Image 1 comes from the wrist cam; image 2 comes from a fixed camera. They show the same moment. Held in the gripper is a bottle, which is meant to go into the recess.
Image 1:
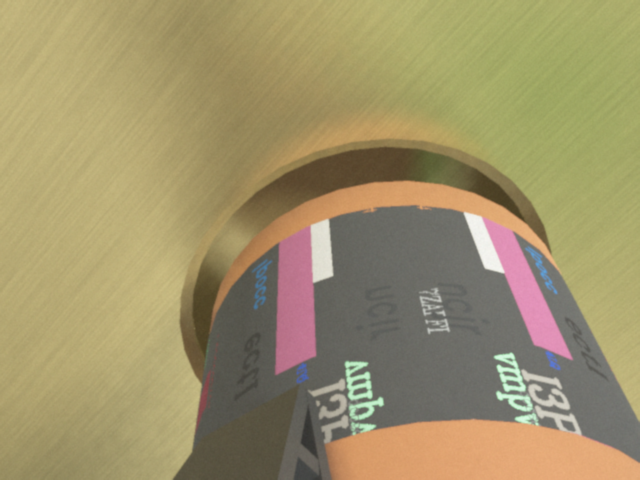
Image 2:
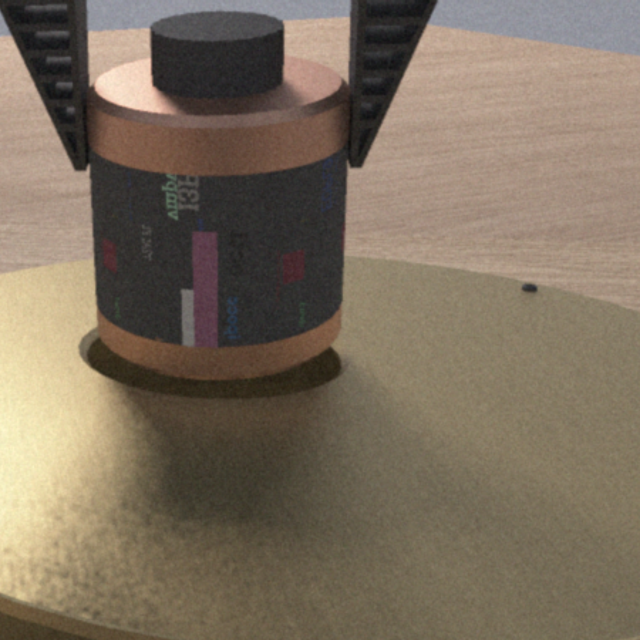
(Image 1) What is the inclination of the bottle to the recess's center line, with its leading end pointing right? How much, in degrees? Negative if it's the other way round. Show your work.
Leading end at (387, 328)
20 mm back along its center line: (402, 418)
If it were straight, that would be at (418, 415)
The difference has a component of 16.6 px left
At about 7.03 px/mm, that's 16.6 / 7.03 = 2.4 mm
Its rear end leans asin(2.4 / 20) = 7° that way, so its leading end points right
Answer: +7
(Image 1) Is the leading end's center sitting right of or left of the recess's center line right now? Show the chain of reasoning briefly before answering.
Leading end at (387, 328), recess at (371, 313)
Gap along the axis ≈ 4.6 mm
Pushed straight in, it lands at (381, 311)
Its miss has a component of 9.8 px right
Scale that way ≈ 5.87 px/mm
Offset = 9.8 / 5.87 = 1.7 mm
Answer: right
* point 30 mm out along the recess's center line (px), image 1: (416, 445)
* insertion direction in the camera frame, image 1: [-0.14, -0.51, 0.85]
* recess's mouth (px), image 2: (214, 349)
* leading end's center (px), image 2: (218, 329)
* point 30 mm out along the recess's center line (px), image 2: (219, 225)
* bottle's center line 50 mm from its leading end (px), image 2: (217, 122)
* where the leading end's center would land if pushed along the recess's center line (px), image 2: (217, 347)
